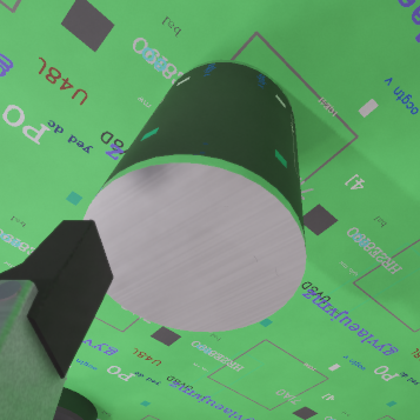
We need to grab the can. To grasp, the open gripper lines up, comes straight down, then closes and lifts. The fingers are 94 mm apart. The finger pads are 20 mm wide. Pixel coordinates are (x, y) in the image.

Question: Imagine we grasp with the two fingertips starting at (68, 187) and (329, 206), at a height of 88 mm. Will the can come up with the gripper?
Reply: Yes
